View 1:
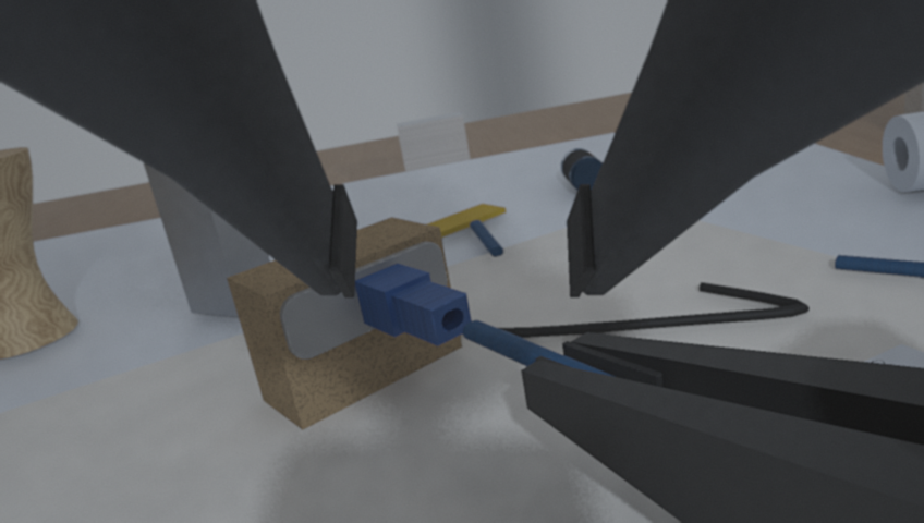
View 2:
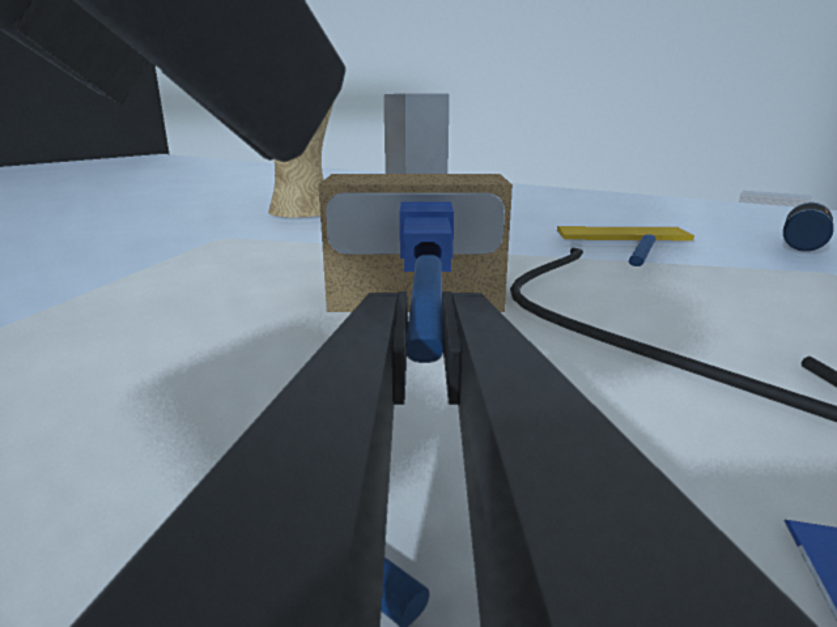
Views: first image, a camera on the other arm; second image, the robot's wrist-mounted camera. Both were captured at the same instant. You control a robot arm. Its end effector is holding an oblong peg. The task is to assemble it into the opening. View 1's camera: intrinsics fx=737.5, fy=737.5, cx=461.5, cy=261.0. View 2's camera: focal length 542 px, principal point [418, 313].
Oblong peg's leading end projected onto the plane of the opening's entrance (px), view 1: [453, 322]
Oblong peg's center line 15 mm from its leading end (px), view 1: [503, 342]
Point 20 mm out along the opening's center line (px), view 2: [428, 271]
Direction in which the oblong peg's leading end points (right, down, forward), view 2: [0.03, -0.38, 0.92]
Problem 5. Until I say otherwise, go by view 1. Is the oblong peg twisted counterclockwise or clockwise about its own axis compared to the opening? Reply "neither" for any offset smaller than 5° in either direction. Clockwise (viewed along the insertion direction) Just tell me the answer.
neither
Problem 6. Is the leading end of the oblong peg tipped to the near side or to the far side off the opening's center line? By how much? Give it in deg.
1° to the far side
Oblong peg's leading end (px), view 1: [472, 329]
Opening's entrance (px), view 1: [453, 319]
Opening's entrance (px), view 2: [427, 252]
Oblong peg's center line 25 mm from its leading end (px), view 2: [426, 293]
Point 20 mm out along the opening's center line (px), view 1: [494, 334]
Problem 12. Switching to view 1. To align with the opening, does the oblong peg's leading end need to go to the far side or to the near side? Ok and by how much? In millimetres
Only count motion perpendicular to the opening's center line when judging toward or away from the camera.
0.7 mm to the near side
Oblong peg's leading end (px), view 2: [428, 264]
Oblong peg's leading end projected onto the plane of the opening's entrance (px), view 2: [427, 255]
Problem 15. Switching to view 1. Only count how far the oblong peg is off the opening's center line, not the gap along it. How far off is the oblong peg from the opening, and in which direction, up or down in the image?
0.8 mm down
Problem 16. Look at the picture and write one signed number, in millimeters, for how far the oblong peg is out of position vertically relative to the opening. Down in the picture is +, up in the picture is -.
+0.8 mm
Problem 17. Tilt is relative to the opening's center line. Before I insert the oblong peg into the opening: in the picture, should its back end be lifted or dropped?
Lifted
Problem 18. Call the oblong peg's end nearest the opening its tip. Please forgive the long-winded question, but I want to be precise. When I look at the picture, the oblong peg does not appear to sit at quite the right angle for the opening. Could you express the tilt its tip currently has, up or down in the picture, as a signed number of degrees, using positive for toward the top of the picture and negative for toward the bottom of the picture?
+2°
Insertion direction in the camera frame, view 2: [0.00, -0.36, 0.93]
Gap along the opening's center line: 9.2 mm
